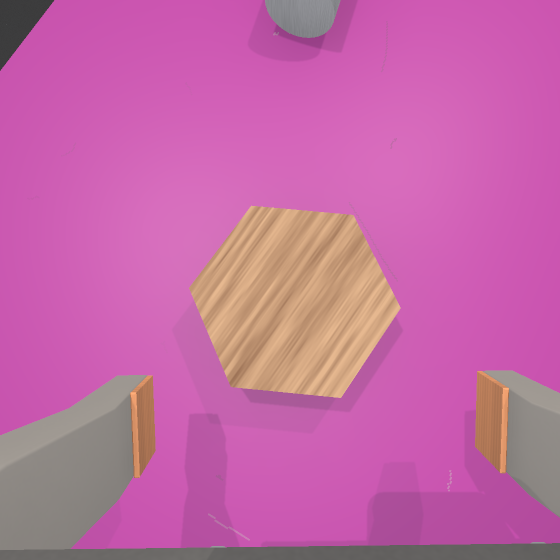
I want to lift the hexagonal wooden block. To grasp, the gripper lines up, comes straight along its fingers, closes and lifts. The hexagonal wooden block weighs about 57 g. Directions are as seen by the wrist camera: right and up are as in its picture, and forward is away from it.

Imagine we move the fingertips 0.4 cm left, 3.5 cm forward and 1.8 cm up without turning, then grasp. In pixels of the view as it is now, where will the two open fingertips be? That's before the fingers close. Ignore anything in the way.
[172, 337] and [424, 334]

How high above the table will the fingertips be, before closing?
1.7 cm

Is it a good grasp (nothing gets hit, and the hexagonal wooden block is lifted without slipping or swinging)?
Yes

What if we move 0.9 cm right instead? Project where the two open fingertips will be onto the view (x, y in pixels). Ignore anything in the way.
[184, 413] and [505, 409]

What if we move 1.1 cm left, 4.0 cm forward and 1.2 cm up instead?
[157, 350] and [401, 347]
